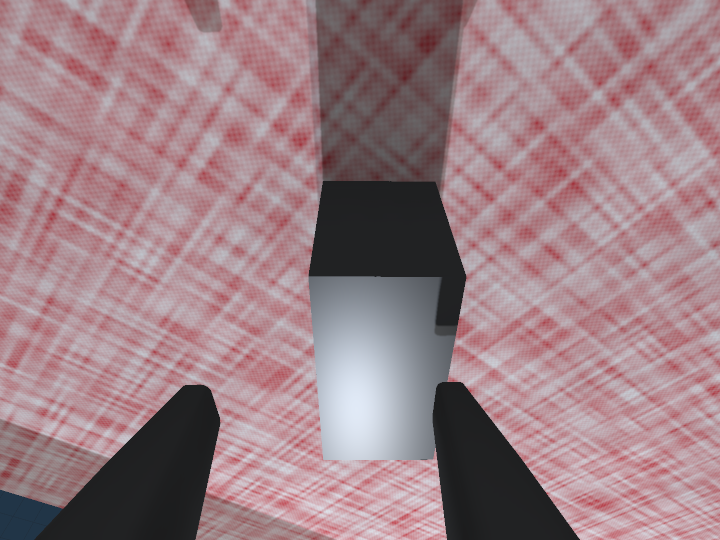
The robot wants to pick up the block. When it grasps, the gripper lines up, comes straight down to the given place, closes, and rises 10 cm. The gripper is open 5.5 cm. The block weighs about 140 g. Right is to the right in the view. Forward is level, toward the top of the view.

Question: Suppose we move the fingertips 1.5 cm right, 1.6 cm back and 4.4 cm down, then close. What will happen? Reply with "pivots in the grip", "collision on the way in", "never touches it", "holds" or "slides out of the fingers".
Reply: holds
